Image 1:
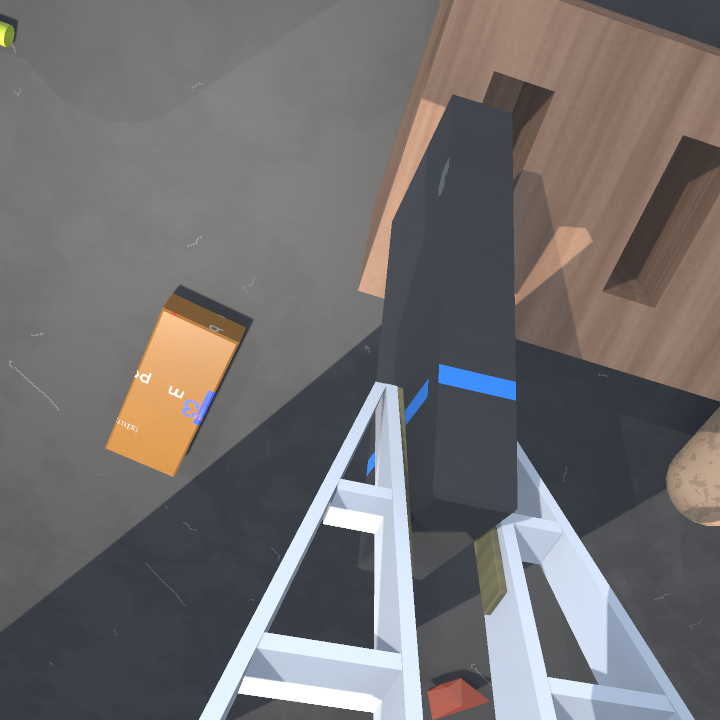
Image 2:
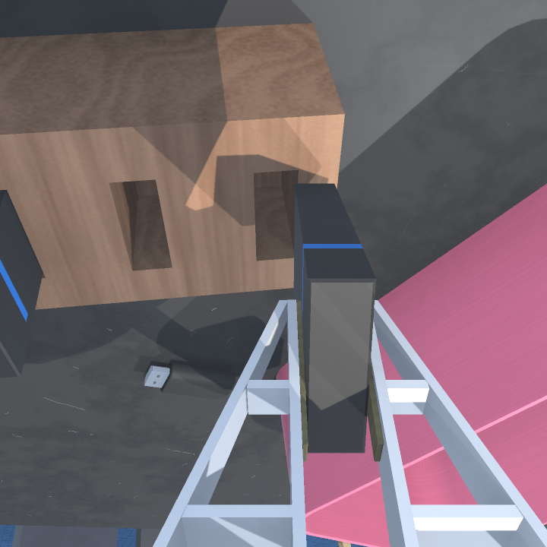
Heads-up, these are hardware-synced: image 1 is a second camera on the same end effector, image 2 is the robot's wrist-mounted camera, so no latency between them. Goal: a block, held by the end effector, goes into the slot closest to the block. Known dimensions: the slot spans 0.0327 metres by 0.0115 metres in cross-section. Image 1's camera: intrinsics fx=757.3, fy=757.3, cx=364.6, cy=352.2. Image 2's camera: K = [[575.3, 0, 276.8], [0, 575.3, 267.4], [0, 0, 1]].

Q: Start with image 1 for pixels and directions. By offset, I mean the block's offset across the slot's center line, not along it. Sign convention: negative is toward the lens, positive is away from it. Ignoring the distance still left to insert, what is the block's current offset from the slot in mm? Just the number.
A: -4.4
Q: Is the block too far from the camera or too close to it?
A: Too close to the camera, by 4.4 mm.
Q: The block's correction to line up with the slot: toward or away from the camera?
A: Away
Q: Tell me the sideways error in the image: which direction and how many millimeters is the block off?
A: Left, 7.7 mm
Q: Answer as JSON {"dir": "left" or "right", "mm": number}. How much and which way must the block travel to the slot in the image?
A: {"dir": "right", "mm": 7.7}
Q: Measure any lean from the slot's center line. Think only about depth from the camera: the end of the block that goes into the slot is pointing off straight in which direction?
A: Toward the camera
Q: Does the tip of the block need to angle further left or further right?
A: Further left
